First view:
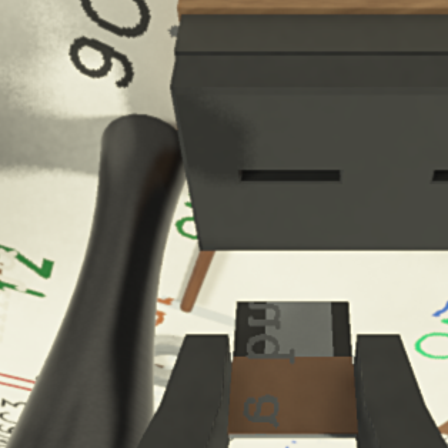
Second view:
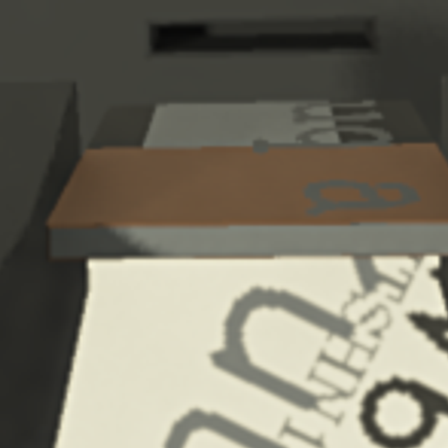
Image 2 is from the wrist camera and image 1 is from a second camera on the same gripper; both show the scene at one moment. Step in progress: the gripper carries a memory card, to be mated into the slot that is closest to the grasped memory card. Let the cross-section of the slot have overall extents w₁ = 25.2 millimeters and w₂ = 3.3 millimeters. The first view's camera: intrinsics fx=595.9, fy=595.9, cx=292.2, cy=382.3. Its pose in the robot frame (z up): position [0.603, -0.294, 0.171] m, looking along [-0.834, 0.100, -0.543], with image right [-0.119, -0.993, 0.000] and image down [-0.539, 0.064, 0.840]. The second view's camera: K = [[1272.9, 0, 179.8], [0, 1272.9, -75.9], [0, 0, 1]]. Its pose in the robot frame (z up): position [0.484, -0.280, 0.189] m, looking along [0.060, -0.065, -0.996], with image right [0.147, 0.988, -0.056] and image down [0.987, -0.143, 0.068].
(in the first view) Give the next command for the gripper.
It's lined up and straight, so guide it straight in.
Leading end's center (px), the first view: (292, 303)
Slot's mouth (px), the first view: (290, 176)
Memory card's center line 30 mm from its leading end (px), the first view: (292, 426)
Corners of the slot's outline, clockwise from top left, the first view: (240, 171), (341, 171), (340, 182), (241, 182)
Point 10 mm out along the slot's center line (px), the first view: (290, 203)
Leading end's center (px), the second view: (258, 115)
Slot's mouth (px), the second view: (261, 37)
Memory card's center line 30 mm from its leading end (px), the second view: (261, 229)
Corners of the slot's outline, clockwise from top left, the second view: (149, 24), (373, 20), (373, 49), (149, 53)
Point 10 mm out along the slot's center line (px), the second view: (261, 51)
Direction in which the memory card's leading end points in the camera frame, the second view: [0.06, -0.07, 1.00]
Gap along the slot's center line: 41.4 mm
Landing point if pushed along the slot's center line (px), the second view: (256, 35)
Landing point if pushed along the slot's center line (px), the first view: (292, 177)
